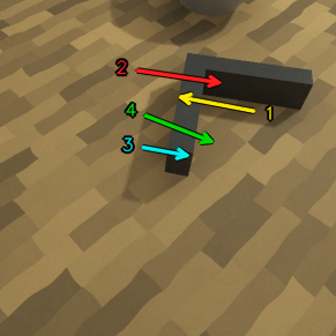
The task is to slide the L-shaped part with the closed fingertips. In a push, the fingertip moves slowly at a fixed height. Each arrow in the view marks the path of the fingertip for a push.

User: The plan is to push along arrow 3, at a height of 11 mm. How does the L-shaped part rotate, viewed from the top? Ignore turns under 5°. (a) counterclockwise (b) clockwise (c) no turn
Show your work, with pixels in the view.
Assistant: The push goes from (143, 147) to (186, 155).
In the view, it goes mostly right.
The center of mass is at (218, 97).
The push's line passes below the center of mass.
Pushing right, below the center of mass, turns it counterclockwise.
Answer: a
